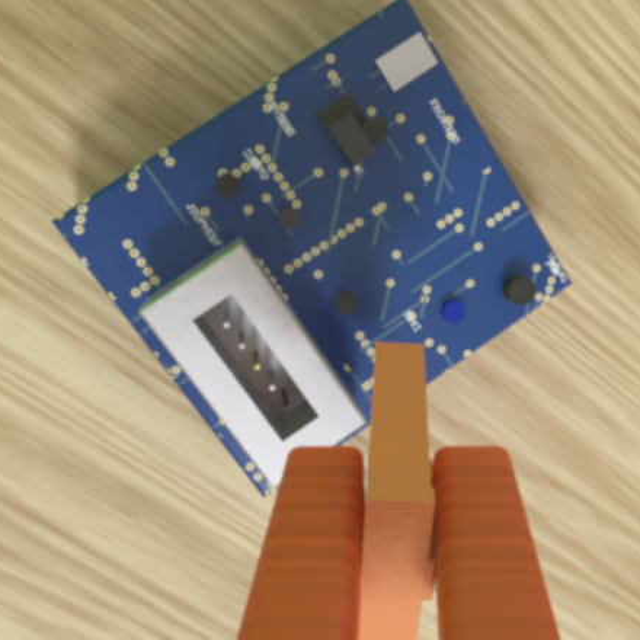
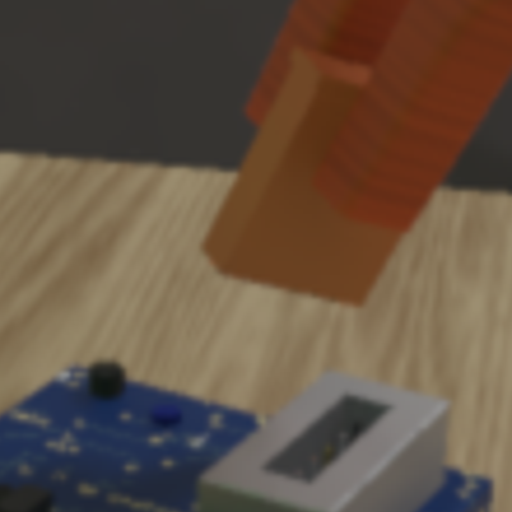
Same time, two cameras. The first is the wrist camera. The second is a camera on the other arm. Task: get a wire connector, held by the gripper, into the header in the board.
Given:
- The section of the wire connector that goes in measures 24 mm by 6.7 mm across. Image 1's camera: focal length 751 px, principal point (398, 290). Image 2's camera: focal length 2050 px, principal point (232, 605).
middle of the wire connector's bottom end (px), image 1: (394, 408)
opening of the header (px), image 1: (257, 369)
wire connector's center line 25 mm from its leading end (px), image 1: (393, 548)
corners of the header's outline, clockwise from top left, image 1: (191, 320), (231, 293), (319, 416), (282, 442)
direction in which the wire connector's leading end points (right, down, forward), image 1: [0.00, -0.52, 0.85]
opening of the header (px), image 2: (328, 436)
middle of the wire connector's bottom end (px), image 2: (281, 279)
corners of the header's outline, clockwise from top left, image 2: (259, 469), (345, 393), (394, 406), (310, 483)
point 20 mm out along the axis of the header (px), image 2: (335, 294)
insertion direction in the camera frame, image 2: [-0.02, 0.84, 0.54]
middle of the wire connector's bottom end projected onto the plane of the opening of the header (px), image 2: (278, 372)
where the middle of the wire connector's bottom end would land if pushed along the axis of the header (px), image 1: (377, 382)
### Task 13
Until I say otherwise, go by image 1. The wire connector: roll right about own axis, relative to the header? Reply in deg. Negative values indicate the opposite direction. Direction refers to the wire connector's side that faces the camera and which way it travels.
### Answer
34
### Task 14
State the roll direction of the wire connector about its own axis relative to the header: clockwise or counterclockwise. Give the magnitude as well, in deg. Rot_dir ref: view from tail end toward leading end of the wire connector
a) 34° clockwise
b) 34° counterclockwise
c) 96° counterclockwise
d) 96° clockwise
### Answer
a
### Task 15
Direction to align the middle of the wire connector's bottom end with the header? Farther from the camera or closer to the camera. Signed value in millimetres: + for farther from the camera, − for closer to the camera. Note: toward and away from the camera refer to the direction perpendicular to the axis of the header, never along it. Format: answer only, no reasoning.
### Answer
-9.5
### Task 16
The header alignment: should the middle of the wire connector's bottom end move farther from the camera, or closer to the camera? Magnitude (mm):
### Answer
closer, 9.5 mm
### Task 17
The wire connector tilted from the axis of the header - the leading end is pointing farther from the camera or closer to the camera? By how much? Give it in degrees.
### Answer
closer, 18°
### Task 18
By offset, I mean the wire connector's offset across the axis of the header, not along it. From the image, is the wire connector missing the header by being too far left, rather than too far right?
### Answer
No
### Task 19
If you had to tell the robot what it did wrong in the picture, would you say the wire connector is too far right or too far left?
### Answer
I'd say it's too far right.
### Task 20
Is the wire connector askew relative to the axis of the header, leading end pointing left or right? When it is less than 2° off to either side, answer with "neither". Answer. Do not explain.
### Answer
right
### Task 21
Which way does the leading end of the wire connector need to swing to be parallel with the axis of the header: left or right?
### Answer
left
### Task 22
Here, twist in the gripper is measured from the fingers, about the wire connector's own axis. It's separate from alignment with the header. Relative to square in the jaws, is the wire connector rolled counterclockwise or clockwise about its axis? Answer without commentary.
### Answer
clockwise
